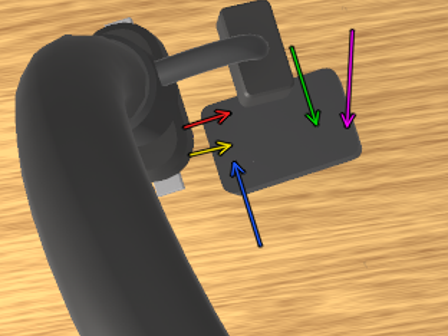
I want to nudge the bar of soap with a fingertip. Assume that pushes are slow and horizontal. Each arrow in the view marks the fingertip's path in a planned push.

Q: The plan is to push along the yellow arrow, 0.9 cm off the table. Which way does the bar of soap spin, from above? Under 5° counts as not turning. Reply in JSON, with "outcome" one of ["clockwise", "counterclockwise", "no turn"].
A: {"outcome": "no turn"}
